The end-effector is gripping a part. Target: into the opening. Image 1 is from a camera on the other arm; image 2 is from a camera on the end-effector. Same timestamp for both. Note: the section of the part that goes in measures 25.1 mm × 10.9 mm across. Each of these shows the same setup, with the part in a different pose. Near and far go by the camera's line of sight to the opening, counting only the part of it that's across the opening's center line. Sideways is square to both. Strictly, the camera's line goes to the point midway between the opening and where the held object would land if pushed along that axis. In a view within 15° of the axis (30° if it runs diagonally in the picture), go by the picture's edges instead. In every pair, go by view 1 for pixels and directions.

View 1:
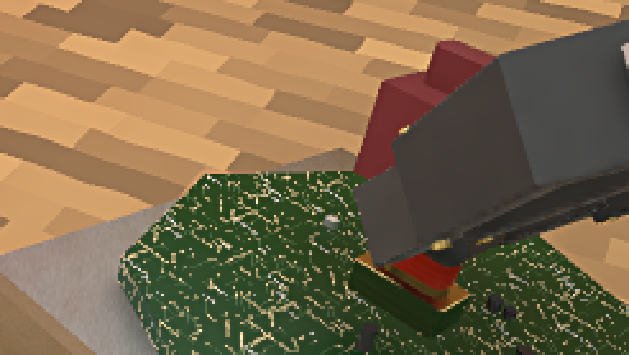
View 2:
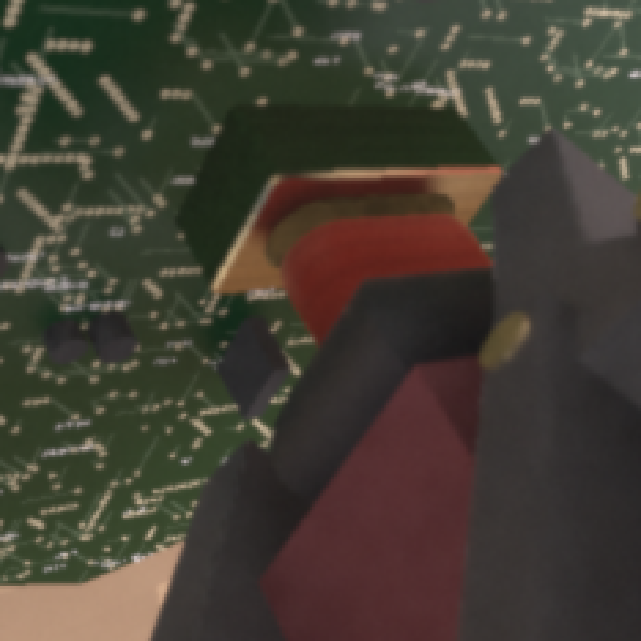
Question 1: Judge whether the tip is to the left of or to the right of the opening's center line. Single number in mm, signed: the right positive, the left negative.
0.0
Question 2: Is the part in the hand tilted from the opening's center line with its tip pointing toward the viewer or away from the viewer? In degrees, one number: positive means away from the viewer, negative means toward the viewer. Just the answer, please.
0.0
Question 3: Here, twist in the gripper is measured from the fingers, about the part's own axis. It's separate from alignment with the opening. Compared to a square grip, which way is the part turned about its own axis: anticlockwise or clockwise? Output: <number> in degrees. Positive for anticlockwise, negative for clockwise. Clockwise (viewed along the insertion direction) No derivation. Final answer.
16.1
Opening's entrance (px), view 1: (413,275)
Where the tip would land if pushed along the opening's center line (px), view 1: (413,275)

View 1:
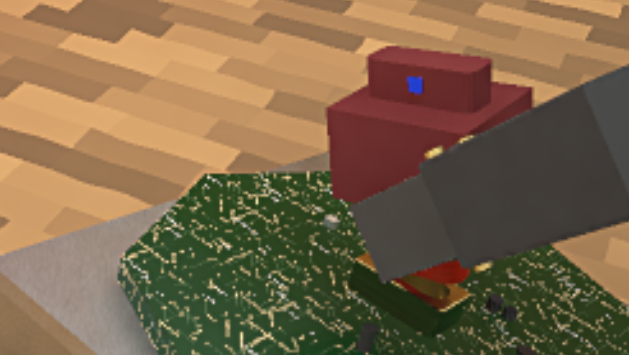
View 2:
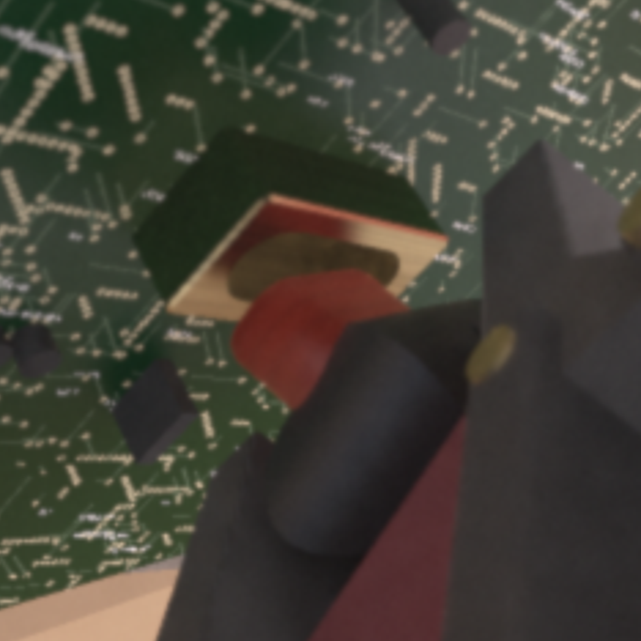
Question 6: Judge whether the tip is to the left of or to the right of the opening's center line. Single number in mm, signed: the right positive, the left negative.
4.0
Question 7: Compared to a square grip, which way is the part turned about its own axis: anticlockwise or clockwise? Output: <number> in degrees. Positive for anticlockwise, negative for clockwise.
-1.6
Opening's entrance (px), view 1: (413,275)
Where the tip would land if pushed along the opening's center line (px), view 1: (425,278)

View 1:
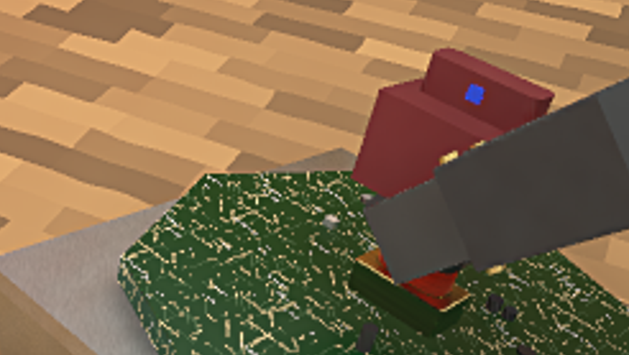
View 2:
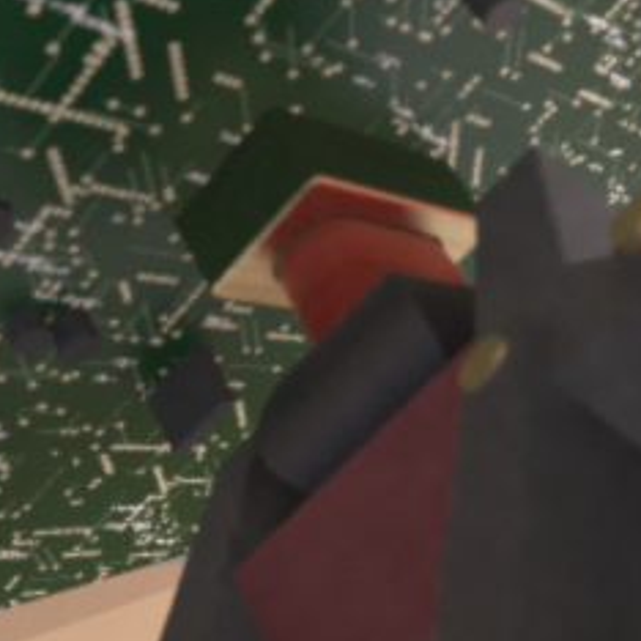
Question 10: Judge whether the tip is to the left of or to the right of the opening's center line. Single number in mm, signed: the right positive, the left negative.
0.0
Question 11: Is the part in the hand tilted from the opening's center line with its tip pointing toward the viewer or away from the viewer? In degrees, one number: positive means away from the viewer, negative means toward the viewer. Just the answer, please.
0.0
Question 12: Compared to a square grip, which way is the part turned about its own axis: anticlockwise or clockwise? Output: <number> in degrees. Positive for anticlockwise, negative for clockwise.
0.0
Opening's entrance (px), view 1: (413,275)
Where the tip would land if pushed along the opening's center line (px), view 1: (413,275)
